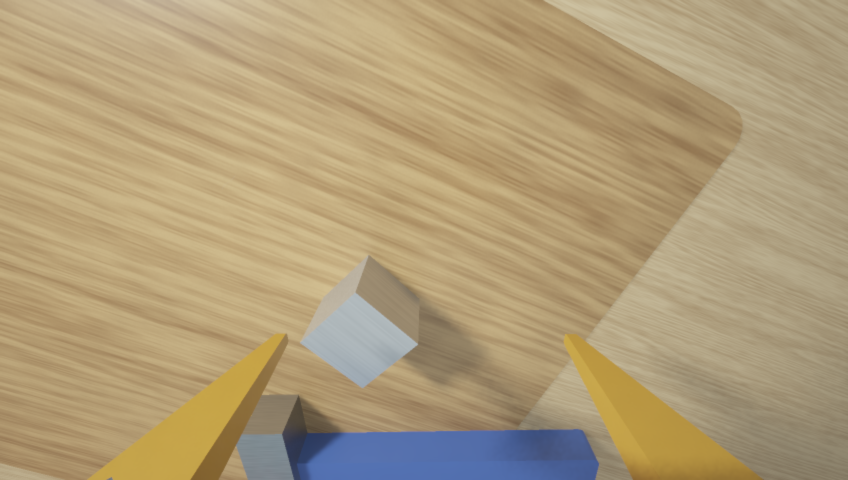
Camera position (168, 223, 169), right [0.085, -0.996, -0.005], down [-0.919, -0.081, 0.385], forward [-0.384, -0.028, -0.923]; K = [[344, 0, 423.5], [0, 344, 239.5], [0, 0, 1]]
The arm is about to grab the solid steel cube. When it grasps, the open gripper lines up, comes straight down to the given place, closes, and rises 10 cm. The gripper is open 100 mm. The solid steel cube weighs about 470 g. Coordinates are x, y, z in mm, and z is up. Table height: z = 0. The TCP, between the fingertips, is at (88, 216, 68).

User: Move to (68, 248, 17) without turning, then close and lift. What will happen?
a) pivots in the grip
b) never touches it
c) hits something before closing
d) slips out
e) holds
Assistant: d

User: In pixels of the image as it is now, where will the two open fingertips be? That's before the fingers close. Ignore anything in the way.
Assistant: (265, 300) and (458, 301)

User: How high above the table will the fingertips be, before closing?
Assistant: 17 mm

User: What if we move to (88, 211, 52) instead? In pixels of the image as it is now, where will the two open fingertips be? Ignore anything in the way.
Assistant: (316, 313) and (563, 313)

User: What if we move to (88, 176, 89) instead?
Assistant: (393, 392) and (720, 393)
